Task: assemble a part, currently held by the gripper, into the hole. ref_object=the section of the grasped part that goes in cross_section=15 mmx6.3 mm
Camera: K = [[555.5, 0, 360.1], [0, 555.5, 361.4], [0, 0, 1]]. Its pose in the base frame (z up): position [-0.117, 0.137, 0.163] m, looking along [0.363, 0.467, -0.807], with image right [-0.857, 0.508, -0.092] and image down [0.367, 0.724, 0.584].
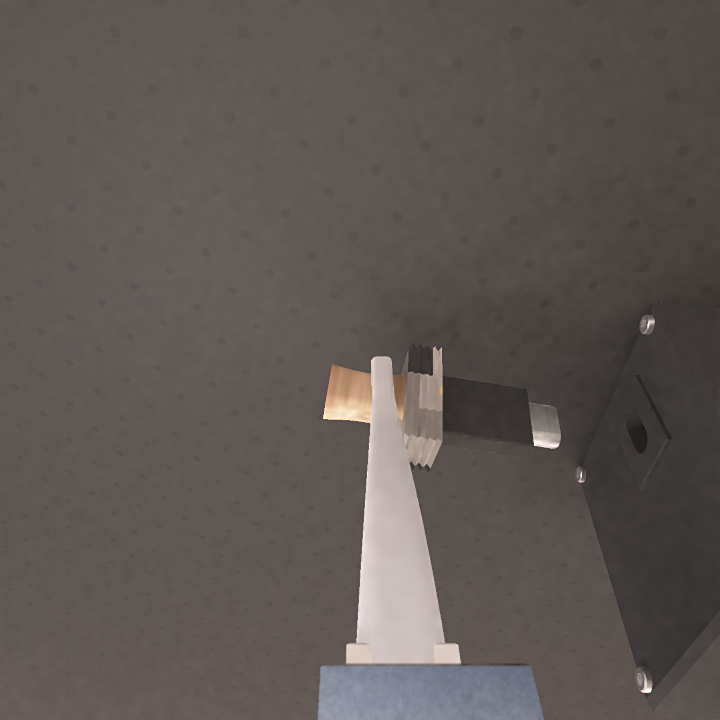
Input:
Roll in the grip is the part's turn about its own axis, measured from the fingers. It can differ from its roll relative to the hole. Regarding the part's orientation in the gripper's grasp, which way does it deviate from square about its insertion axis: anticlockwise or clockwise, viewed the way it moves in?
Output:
Clockwise

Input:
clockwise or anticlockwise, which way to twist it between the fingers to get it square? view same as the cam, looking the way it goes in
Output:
anticlockwise

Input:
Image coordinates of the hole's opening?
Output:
(636, 430)

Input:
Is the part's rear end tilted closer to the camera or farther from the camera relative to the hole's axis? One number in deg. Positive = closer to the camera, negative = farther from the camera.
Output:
4

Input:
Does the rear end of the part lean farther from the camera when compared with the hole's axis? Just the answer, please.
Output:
no

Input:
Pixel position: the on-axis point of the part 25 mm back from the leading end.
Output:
(477, 414)

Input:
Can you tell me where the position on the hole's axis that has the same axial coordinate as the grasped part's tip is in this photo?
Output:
(555, 421)

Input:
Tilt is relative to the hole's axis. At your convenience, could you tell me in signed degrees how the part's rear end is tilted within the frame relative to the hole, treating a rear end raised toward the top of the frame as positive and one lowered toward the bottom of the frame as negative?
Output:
+3°

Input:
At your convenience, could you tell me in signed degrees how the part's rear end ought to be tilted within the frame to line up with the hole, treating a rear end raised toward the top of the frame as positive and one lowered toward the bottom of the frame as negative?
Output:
-3°

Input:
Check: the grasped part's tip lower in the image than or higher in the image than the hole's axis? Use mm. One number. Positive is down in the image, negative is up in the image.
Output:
2

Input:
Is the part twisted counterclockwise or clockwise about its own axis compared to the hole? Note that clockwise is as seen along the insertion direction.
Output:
clockwise

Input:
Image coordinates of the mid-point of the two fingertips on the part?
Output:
(380, 387)

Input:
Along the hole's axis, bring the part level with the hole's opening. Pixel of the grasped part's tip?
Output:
(636, 436)

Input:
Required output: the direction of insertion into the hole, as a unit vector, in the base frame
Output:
[-0.82, 0.57, 0.00]

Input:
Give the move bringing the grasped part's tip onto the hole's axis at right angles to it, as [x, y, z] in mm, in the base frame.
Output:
[-0.7, -1.0, -1.4]

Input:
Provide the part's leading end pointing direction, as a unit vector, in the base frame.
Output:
[-0.77, 0.63, -0.03]

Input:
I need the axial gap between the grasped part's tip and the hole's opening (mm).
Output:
25

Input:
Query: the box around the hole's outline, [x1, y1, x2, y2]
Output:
[626, 408, 647, 453]

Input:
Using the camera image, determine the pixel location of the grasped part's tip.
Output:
(555, 427)

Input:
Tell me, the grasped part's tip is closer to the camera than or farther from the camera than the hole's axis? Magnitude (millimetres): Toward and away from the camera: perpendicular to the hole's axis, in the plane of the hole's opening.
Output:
0 mm
